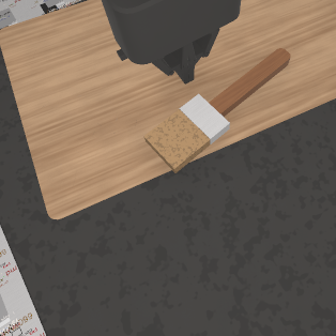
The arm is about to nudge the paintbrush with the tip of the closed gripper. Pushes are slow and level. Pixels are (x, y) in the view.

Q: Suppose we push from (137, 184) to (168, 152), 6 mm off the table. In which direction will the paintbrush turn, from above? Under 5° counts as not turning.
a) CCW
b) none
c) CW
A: b
